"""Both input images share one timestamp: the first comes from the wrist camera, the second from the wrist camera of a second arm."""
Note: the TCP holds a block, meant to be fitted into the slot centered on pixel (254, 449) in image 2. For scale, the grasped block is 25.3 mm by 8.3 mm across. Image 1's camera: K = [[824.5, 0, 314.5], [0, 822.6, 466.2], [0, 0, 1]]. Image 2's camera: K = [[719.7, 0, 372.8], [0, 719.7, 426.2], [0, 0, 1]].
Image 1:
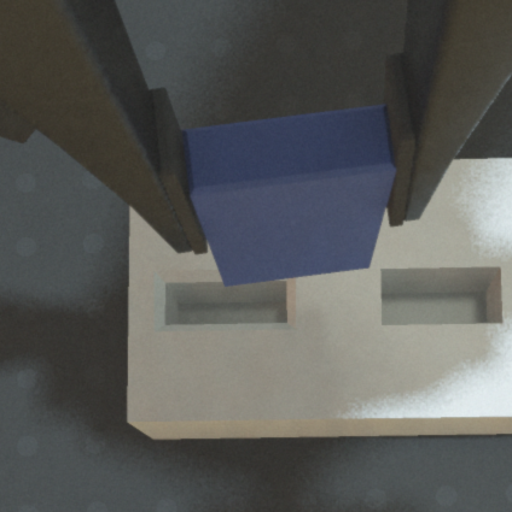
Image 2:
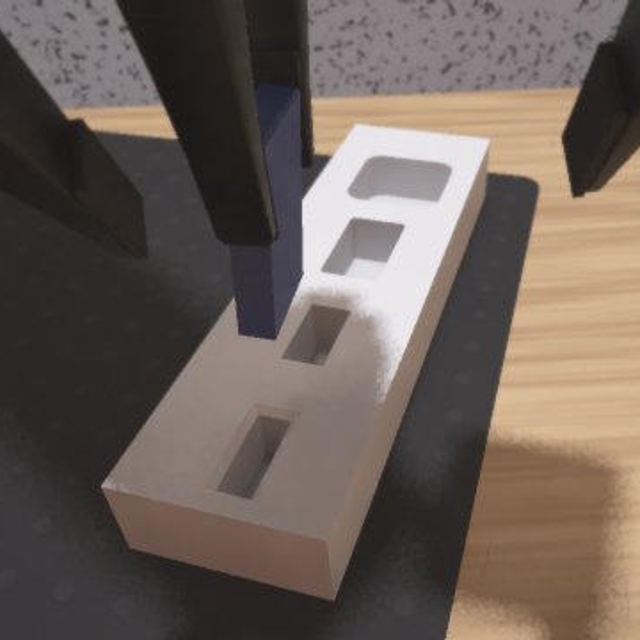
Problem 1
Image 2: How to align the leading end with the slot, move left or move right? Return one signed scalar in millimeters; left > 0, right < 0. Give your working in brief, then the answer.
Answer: Leading end at (272, 305), slot at (254, 449)
Gap along the axis ≈ 32.6 mm
Pushed straight in, it lands at (288, 406)
Its miss has a component of 41.1 px right
Scale that way ≈ 3.98 px/mm
Offset = 41.1 / 3.98 = 10.3 mm
So: 10.3
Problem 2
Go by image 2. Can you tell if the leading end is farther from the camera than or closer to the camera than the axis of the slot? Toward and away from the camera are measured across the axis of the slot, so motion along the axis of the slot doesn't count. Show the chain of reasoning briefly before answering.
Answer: Image 2: leading end at (272, 305), slot at (254, 449)
Image 1: leading end at (294, 255), slot at (224, 299)
Let g be the gap along the axis, d the offset away from image 2's camera, and s the offset to the right in image 2
s ≈ 10.3 mm
In image 2 it looks 31.2 mm out along the axis: 0.68 g + 0.74 d - 0.03 s = 31.2
In image 1 it looks 14.1 mm across the axis (right is positive): 0.99 d + 0.13 s = 14.1
Solving: g = 32.3 mm, d = 12.9 mm
So: farther
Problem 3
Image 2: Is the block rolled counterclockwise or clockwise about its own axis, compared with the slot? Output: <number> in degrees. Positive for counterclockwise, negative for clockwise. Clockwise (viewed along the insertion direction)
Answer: 7
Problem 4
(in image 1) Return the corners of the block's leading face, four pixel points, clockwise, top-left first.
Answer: (223, 244), (359, 227), (364, 265), (228, 283)
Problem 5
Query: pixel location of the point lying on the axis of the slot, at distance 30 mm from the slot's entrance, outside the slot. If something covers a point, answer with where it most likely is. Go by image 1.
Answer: (203, 247)
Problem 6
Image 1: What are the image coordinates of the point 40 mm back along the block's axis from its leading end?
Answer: (289, 161)
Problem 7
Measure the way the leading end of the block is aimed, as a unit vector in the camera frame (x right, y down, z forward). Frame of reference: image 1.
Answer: [-0.01, 0.04, 1.00]
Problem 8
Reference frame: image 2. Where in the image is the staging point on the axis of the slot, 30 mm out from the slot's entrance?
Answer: (234, 357)
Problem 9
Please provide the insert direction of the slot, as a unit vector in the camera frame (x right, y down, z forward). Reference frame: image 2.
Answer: [0.02, 0.69, 0.73]
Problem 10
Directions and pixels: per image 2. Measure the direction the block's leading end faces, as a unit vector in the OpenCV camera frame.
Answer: [-0.05, 0.69, 0.72]
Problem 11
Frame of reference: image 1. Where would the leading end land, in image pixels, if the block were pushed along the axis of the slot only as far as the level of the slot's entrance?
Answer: (300, 310)
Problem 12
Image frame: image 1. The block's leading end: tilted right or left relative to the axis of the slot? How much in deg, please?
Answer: left, 1 deg
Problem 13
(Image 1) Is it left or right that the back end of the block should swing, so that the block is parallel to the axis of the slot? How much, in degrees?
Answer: left, 1 deg
